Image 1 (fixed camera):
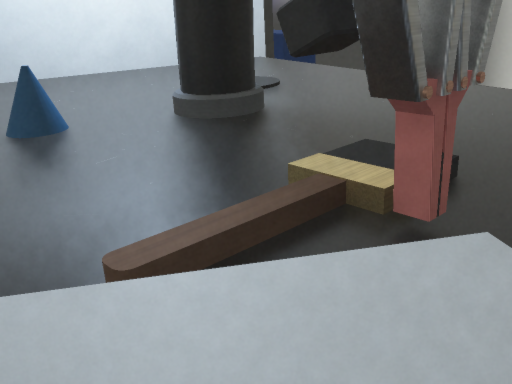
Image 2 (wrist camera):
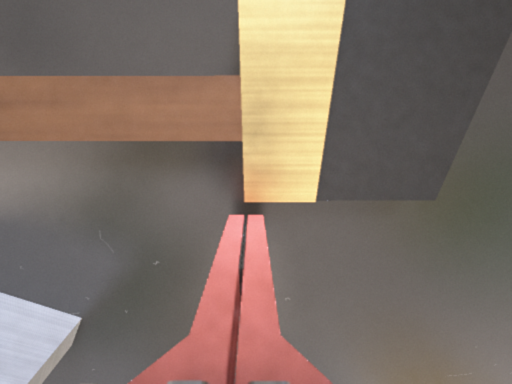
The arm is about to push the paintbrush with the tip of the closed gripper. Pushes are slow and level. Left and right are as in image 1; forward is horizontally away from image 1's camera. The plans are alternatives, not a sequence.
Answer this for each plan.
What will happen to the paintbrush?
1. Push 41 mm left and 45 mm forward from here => It slides along with almost no turn.
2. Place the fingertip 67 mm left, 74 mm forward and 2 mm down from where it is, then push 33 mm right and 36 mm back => It slides along with almost no turn.
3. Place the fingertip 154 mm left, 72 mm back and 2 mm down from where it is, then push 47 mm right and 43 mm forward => It slides along with almost no turn.
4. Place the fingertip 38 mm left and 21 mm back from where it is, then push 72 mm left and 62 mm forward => It slides, and turns clockwise by about 40° (seen from above).
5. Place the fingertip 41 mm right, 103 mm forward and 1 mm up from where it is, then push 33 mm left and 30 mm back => It slides along with almost no turn.
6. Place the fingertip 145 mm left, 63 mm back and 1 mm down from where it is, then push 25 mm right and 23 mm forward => It slides along with almost no turn.
